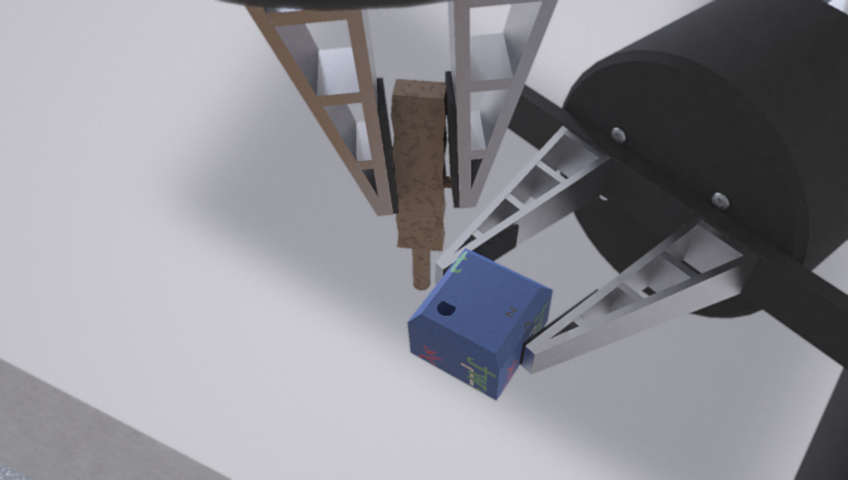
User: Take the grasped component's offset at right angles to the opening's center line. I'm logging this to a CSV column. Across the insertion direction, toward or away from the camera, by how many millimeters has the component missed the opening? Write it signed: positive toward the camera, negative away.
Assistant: -0.8
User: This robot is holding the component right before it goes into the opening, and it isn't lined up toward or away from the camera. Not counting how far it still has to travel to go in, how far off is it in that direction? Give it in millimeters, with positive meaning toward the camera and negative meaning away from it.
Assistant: -0.8 mm
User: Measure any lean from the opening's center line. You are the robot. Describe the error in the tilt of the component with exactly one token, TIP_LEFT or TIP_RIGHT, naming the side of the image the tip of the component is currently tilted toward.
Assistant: TIP_LEFT
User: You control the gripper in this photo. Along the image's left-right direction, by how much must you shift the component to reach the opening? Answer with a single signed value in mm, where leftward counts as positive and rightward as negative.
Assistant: -5.2 mm
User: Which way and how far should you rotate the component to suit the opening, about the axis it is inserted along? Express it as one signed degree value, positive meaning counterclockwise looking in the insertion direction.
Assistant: -26°
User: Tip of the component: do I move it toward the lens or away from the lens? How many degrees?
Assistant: Away from the lens, 2°
